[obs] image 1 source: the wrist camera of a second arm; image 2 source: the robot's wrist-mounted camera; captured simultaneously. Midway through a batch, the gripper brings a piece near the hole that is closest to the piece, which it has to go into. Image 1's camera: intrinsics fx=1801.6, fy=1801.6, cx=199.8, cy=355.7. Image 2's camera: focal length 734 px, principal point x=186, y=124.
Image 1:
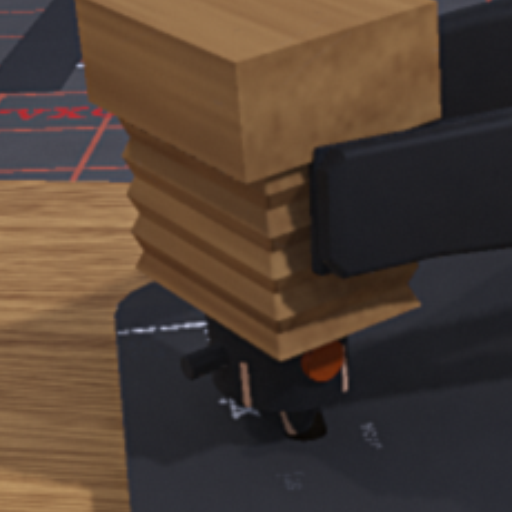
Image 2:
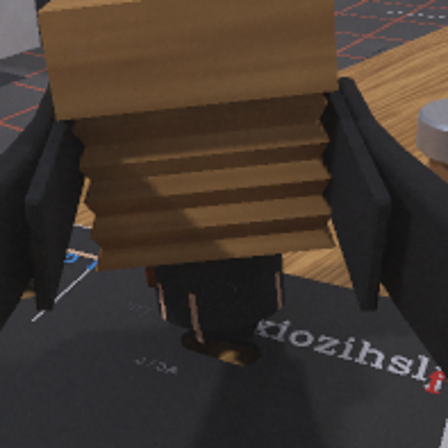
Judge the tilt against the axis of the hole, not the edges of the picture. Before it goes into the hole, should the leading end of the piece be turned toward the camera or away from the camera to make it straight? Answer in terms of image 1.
toward
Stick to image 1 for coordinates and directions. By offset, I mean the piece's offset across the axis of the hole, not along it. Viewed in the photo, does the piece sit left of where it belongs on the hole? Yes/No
Yes
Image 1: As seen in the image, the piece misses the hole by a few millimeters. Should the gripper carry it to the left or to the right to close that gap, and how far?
To the right, 2.9 mm
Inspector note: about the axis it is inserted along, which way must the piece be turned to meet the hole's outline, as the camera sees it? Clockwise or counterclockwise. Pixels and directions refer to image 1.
clockwise
